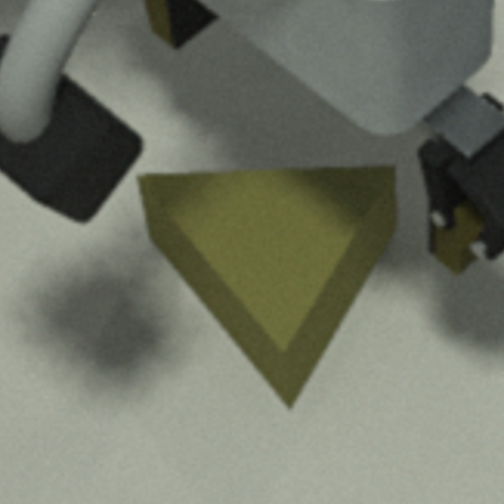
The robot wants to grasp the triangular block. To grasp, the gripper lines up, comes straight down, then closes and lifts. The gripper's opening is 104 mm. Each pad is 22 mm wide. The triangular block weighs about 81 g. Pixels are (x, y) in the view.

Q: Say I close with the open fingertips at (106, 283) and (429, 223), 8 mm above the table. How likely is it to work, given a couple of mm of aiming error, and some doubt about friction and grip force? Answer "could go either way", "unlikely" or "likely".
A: likely
